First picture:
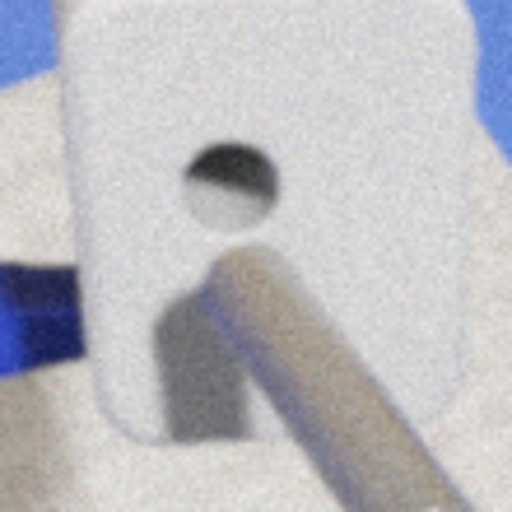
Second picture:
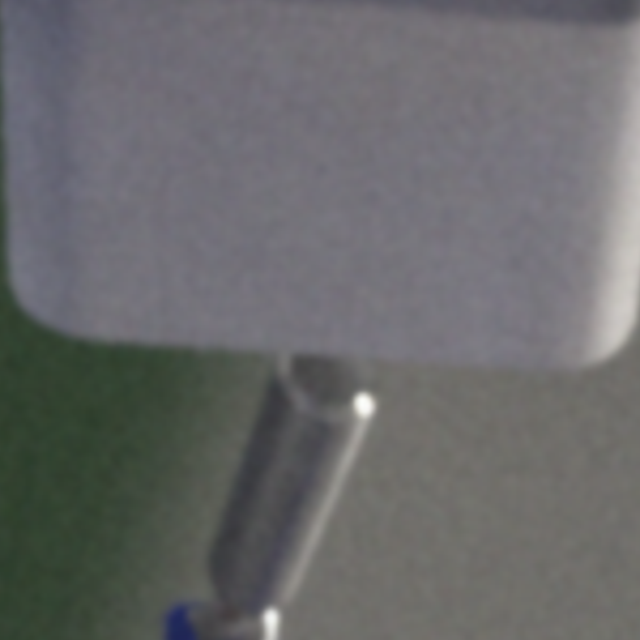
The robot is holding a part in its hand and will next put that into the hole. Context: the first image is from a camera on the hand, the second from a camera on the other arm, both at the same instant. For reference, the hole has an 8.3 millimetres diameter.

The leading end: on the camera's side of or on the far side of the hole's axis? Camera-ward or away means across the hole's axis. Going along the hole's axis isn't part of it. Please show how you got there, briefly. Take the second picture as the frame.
The second picture: leading end at (331, 364), hole at (368, 228)
The first picture: leading end at (243, 279), hole at (230, 191)
Let g be the gap along the axis, d the offset away from the second picture's camera, and s the offset to the right in the second picture
s ≈ -1.9 mm
In the second picture it looks 9.7 mm out along the axis: 0.72 g - 0.7 d - 0.01 s = 9.7
In the first picture it looks -0.9 mm across the axis (right is positive): 0.99 d + 0.14 s = -0.9
Solving: g = 12.8 mm, d = -0.6 mm
Final answer: camera's side

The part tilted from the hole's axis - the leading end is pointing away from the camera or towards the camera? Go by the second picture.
towards

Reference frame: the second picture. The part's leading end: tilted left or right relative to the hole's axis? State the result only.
right
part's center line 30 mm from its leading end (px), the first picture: (400, 500)
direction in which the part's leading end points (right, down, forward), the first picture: [-0.45, -0.64, 0.63]
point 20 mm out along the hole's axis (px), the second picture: (353, 429)
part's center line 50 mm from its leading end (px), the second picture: (228, 627)
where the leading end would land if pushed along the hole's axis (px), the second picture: (339, 231)
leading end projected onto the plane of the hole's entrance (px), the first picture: (226, 214)
